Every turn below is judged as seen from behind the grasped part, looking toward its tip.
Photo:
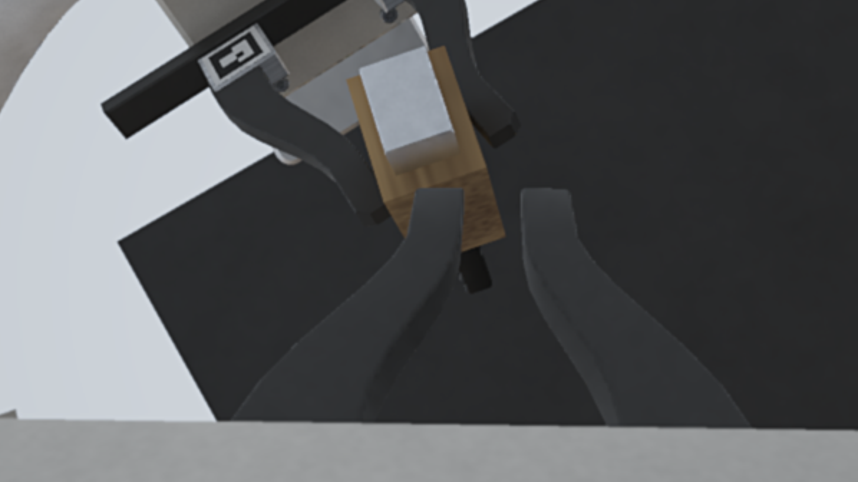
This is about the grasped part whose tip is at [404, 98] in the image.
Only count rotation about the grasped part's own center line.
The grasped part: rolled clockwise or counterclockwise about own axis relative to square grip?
Counterclockwise
